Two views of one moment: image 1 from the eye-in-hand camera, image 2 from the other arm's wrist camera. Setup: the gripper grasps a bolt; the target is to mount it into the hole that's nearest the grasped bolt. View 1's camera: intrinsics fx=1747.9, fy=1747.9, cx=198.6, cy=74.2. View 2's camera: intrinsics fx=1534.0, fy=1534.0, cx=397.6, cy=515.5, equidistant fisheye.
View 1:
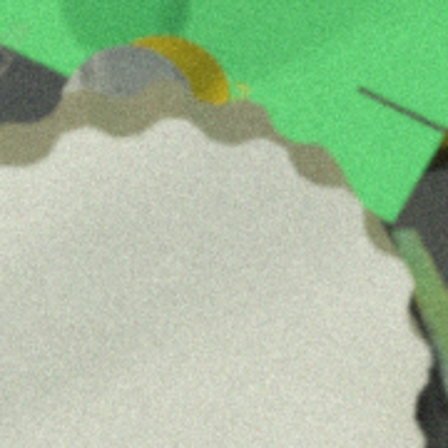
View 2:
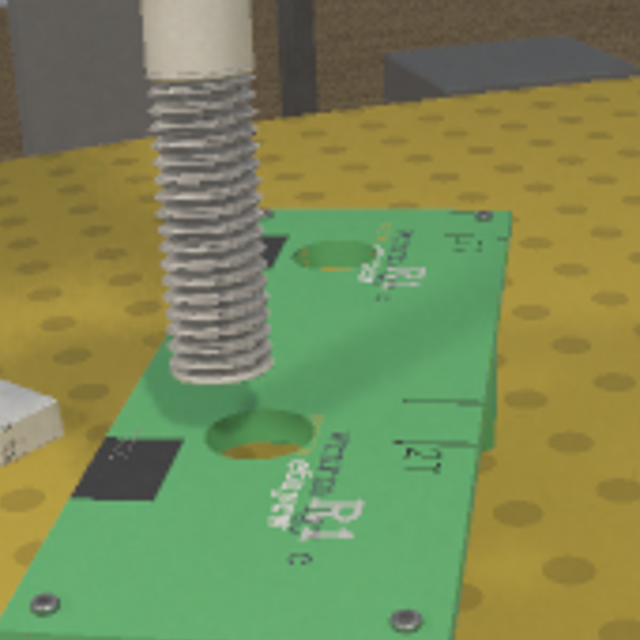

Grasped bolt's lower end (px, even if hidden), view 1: x=126, y=108
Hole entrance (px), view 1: x=162, y=101
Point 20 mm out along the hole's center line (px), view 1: x=164, y=156
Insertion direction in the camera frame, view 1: [-0.03, -0.30, 0.95]
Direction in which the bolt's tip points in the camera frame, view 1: [-0.06, -0.20, 0.98]
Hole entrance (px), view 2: x=259, y=433
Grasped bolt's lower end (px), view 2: x=222, y=370
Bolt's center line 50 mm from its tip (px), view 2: x=198, y=41
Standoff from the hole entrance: 11 mm
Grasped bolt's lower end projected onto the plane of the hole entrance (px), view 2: x=227, y=432
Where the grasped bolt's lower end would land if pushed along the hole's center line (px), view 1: x=127, y=81
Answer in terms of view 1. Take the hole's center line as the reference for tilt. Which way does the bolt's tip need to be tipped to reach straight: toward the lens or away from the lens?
Toward the lens, by 6.1°.
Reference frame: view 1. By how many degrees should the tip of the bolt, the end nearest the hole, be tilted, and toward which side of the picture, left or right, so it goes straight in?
1.7° to the right
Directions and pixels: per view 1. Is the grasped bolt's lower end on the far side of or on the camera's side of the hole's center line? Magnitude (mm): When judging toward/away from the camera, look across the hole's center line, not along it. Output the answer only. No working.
Camera's side, 3 mm
